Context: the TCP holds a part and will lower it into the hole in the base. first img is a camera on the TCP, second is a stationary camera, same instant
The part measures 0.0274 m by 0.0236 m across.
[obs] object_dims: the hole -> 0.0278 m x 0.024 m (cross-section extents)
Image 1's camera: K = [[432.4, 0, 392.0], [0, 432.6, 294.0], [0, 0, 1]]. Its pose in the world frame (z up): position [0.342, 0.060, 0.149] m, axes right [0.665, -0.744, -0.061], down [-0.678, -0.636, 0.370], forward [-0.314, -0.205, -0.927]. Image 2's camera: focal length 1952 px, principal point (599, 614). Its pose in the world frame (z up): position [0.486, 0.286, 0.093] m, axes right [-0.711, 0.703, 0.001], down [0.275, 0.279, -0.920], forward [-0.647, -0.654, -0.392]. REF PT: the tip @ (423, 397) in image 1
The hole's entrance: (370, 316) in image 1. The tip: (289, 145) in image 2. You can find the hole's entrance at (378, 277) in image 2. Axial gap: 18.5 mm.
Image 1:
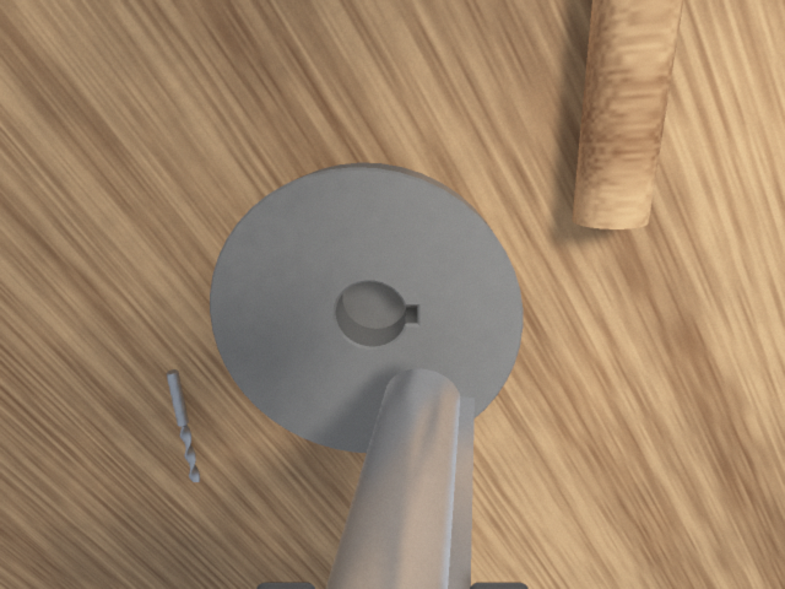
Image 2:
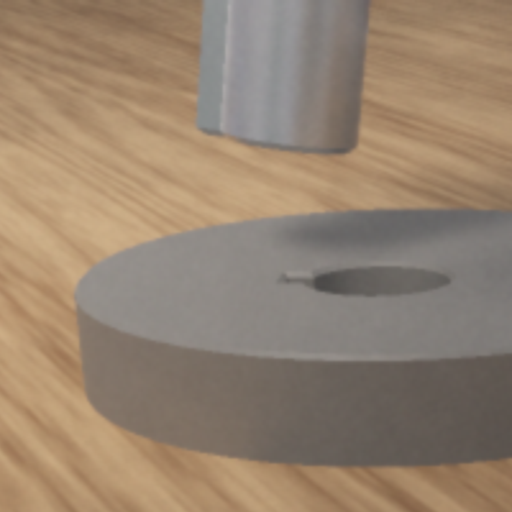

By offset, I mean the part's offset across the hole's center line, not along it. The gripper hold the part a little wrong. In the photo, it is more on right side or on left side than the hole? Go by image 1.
Right side
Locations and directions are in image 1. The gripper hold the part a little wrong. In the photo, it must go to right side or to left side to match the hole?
Left side
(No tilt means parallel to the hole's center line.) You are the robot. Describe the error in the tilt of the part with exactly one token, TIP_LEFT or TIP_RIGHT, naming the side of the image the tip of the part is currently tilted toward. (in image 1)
TIP_RIGHT
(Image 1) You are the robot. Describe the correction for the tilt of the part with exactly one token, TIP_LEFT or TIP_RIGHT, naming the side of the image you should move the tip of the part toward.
TIP_LEFT
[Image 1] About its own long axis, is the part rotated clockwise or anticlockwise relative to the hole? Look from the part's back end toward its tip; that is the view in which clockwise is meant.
Clockwise
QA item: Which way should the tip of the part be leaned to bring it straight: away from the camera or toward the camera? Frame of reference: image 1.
The tip should be leaned 6° away from the camera.
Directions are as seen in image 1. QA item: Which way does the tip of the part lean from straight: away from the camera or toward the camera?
The tip leans 6° toward the camera.
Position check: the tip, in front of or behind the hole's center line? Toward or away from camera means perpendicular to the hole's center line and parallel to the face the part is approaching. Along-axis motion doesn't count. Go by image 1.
Behind
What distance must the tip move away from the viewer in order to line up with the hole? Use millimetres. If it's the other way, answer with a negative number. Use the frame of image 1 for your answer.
-17.1
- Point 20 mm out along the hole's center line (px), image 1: (363, 344)
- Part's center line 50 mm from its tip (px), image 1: (394, 554)
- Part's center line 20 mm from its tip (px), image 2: (298, 25)
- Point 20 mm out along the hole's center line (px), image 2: (373, 156)
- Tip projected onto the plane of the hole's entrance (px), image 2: (295, 251)
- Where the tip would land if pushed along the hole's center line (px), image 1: (422, 366)
